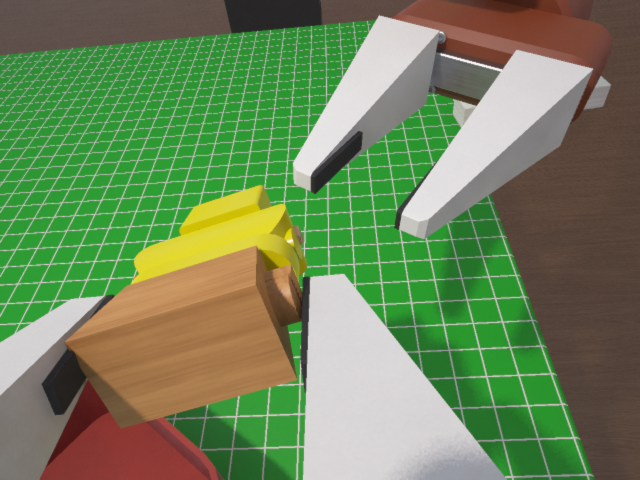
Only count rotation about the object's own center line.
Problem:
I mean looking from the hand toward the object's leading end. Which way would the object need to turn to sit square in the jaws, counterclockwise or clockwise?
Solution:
clockwise
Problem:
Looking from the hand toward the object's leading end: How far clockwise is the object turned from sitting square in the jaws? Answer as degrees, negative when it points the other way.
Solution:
-13
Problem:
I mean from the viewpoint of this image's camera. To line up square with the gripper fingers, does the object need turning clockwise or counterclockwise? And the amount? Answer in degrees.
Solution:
13° clockwise
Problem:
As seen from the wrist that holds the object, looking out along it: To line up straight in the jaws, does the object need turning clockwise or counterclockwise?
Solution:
clockwise
